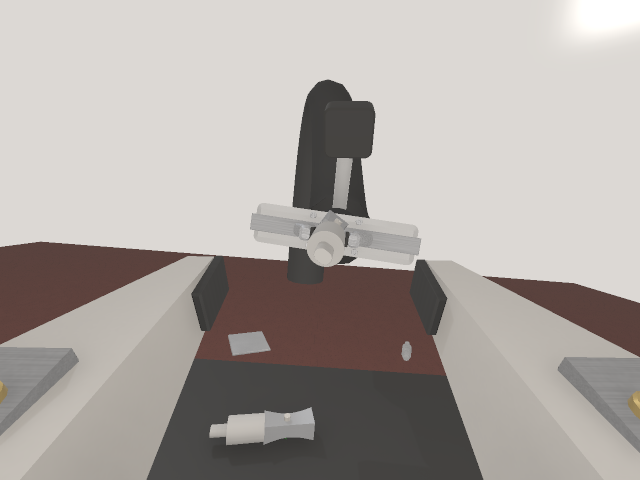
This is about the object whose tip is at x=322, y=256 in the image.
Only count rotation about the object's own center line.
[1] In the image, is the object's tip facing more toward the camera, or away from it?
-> toward

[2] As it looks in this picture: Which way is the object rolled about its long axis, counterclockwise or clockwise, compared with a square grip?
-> clockwise

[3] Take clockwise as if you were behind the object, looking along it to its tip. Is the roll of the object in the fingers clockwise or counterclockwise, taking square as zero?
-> counterclockwise

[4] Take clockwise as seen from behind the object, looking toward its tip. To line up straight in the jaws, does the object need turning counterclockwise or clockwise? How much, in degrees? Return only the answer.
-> clockwise, 29 degrees

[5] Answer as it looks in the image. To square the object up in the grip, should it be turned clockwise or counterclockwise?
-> counterclockwise
